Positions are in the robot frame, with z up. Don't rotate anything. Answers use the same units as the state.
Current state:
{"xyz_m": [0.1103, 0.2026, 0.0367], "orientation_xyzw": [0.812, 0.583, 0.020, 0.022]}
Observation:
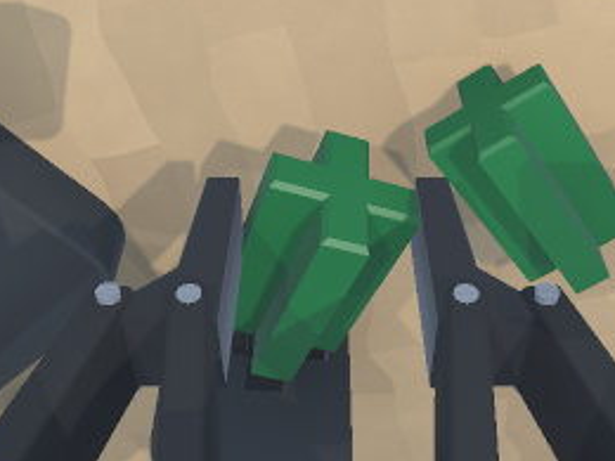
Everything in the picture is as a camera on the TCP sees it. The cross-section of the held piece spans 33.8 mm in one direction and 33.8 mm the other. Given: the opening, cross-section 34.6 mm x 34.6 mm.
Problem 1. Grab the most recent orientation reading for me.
[0.812, 0.583, 0.020, 0.022]
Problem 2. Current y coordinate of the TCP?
0.2026
